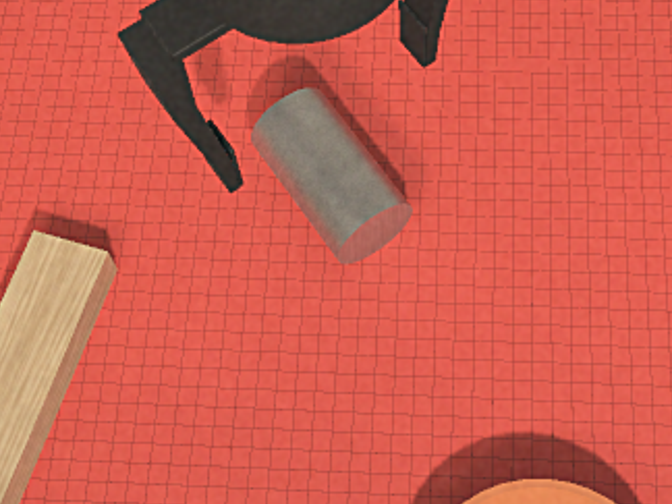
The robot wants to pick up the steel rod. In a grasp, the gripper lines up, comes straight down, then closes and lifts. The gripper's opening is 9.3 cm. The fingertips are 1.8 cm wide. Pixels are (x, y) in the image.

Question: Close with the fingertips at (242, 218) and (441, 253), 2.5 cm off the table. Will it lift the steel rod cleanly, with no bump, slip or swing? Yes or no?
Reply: No
